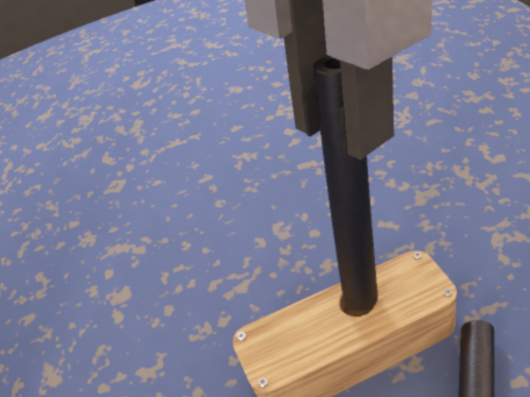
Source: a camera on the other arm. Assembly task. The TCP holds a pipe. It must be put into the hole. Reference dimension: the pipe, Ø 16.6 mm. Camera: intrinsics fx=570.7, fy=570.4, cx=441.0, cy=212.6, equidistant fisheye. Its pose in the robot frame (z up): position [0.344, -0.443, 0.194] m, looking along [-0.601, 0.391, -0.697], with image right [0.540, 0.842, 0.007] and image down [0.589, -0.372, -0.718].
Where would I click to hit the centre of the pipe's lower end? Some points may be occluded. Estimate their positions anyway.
[360, 297]
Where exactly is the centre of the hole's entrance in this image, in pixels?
[357, 301]
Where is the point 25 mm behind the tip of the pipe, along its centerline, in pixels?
[356, 258]
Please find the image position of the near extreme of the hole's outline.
[359, 315]
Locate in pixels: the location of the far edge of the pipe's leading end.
[358, 284]
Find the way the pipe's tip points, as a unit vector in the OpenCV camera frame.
[-0.02, 0.77, 0.63]
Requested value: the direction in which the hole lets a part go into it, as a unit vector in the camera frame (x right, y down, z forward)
[-0.01, 0.72, 0.70]
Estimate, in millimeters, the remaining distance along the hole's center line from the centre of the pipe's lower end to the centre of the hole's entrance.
4 mm
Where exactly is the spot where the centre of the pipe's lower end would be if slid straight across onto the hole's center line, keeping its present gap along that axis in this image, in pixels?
[356, 296]
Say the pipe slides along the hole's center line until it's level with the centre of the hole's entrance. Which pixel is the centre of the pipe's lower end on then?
[361, 302]
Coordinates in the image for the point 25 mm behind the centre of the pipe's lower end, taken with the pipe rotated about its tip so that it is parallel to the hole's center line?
[354, 262]
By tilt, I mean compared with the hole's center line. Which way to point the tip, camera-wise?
Away from the camera.
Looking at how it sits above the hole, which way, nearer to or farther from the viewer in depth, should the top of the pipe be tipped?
Toward the viewer
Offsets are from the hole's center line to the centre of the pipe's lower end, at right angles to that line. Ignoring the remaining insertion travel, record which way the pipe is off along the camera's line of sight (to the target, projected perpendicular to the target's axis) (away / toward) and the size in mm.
Toward, 1 mm
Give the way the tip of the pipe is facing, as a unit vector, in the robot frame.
[0.06, -0.05, -1.00]
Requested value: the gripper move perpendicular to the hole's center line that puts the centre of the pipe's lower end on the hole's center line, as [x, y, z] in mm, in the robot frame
[-1.8, -1.4, 0.0]
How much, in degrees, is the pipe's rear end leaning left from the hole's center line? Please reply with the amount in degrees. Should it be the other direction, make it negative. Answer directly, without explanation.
-2
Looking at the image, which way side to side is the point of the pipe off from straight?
Left
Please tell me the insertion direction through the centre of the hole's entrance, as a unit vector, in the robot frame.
[0.00, 0.00, -1.00]
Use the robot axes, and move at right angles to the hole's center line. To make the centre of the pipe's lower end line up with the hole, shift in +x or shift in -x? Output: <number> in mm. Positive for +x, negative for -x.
-2
